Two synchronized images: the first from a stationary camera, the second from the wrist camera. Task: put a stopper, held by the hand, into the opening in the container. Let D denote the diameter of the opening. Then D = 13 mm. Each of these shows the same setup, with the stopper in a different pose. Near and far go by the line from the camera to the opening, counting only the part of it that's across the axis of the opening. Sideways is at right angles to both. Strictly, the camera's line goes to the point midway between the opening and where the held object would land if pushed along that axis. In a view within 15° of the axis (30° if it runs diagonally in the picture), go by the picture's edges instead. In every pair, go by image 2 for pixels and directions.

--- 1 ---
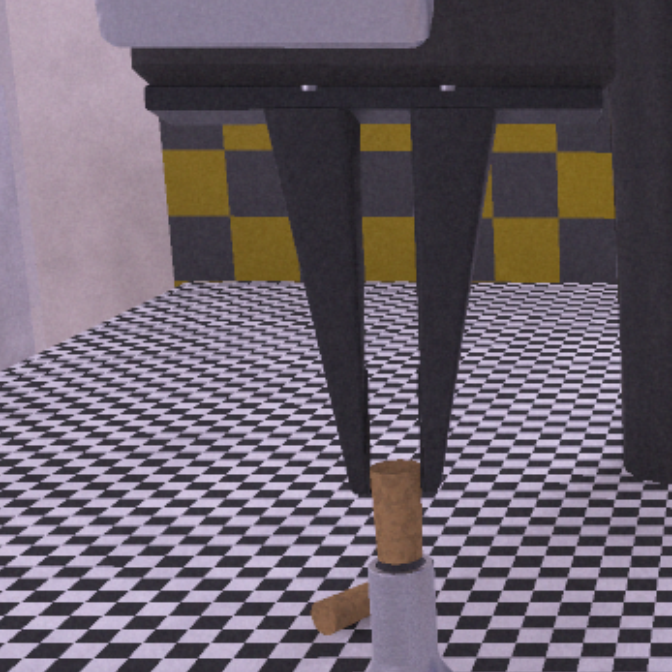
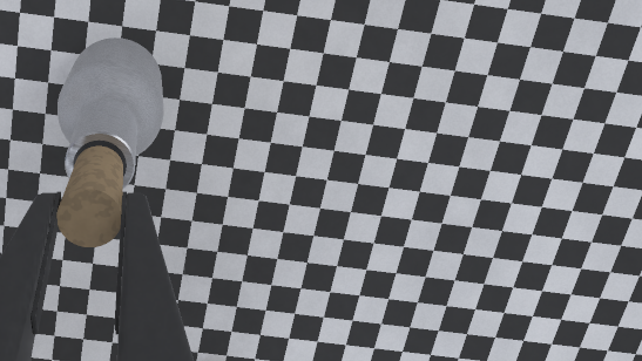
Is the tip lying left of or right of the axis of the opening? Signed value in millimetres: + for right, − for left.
0.0
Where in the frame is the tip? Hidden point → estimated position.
x=99, y=168

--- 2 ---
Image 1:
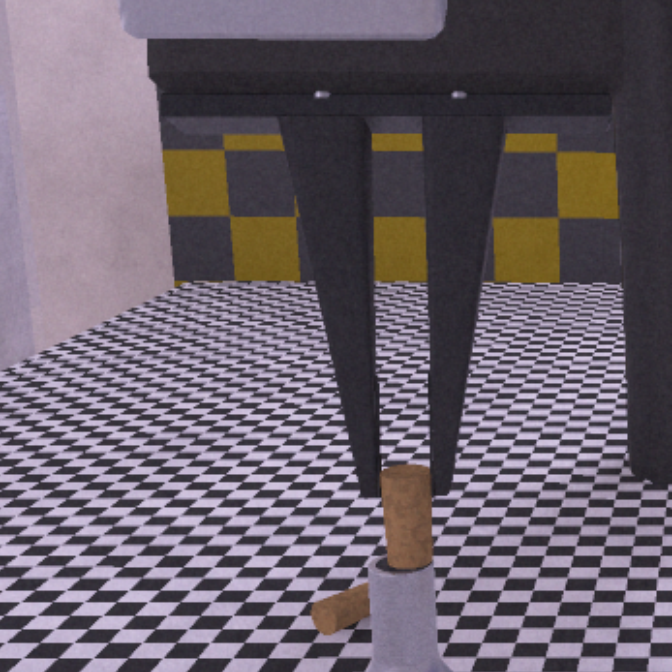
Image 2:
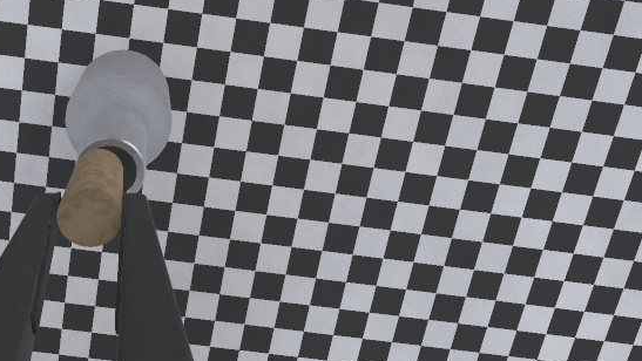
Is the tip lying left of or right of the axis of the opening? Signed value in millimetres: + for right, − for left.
-2.5
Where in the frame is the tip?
x=99, y=171

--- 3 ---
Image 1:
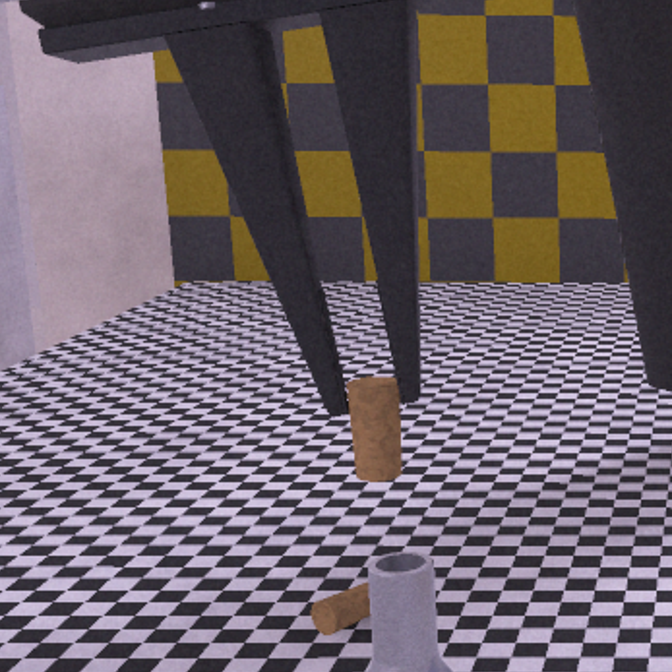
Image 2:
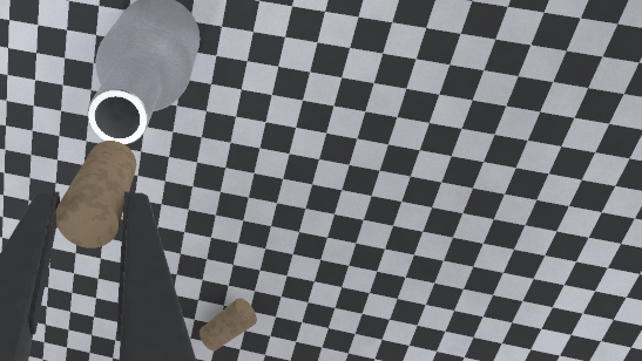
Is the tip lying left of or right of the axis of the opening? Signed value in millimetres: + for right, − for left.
+3.7
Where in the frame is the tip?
x=112, y=162

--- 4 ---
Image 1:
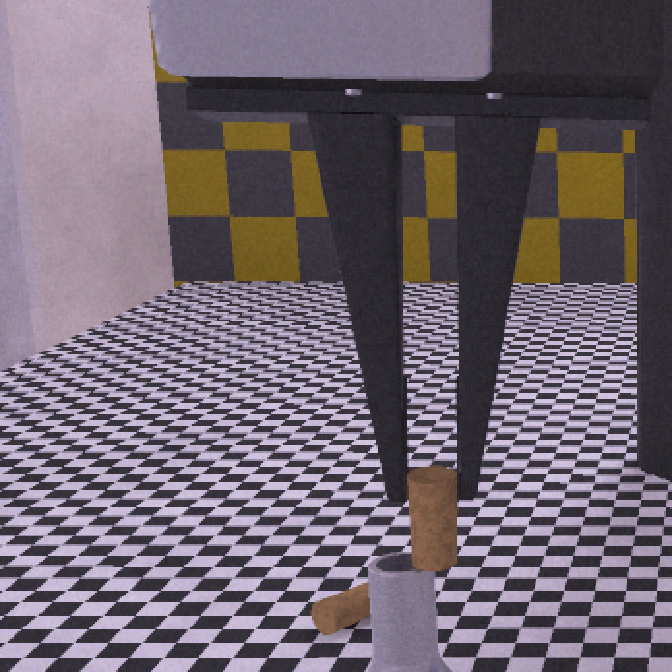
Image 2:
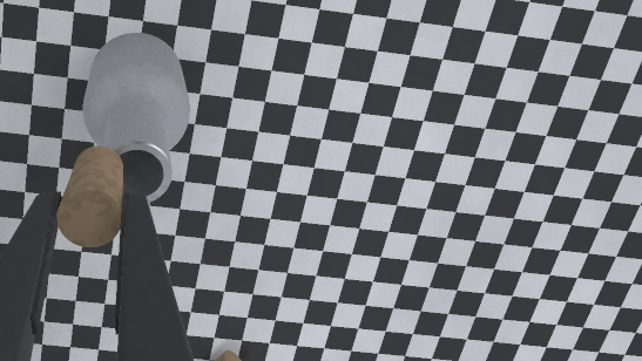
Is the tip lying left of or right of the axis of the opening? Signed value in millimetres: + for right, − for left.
-9.1
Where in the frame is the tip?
x=99, y=168
